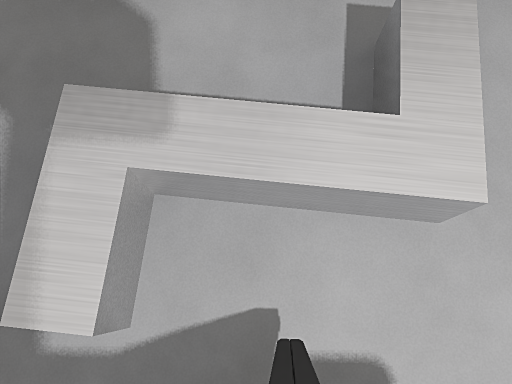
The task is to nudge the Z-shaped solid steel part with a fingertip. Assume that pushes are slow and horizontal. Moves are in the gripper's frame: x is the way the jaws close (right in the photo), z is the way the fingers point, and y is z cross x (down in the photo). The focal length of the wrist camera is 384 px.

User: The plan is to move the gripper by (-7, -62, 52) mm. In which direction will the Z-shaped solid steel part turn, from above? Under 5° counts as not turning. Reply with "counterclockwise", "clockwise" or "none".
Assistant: counterclockwise

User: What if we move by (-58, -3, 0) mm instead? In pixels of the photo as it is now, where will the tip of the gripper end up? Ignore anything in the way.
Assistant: (102, 331)

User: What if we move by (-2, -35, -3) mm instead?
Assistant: (288, 254)

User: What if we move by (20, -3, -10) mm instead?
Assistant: (361, 362)

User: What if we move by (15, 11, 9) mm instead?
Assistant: (329, 347)
